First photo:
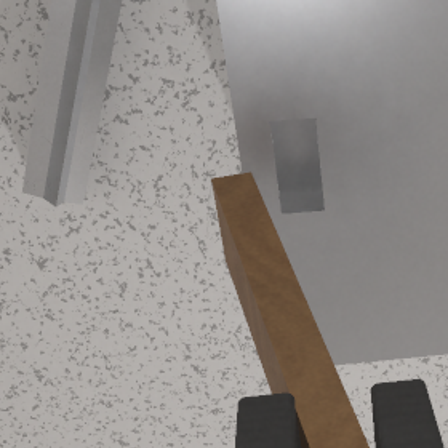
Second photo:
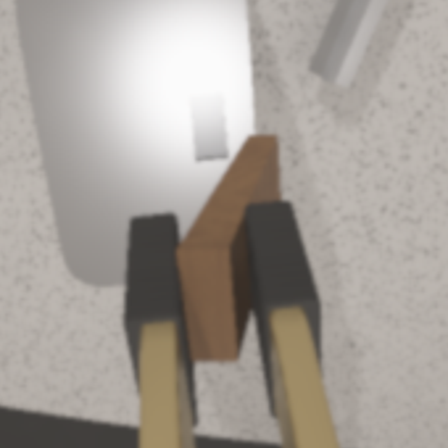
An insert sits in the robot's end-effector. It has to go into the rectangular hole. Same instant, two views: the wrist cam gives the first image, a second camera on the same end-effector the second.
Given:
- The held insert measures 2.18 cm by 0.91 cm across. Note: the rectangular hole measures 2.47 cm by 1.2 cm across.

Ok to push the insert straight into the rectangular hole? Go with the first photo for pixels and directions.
No. Swing the insert's tail end 13 degrees left and 12 degrees to the near side, pivoting on its tip. Shift the insert 14.7 mm right and 2.2 mm to the near side. Then slide it straight in.

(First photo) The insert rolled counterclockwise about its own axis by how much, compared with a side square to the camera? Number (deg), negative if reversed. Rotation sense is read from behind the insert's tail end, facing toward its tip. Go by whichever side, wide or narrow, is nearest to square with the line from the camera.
-11
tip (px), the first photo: (237, 217)
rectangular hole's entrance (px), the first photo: (298, 167)
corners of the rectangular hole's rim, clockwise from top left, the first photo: (269, 121), (315, 118), (324, 210), (281, 214)
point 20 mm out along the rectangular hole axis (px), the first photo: (299, 190)
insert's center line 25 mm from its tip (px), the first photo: (261, 278)
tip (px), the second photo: (264, 170)
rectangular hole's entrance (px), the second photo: (209, 127)
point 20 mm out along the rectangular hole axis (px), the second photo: (212, 152)
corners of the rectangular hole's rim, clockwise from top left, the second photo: (188, 95), (224, 92), (229, 158), (194, 162)
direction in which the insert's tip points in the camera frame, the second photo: [0.07, -0.35, 0.93]
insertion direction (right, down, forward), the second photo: [-0.14, -0.55, 0.83]
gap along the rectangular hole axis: 36.4 mm
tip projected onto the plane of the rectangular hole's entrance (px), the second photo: (252, 122)
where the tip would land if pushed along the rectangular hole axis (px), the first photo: (242, 172)

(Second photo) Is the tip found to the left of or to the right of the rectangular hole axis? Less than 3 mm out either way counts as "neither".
right

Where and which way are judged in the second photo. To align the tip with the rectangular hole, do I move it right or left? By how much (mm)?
left, 14.8 mm
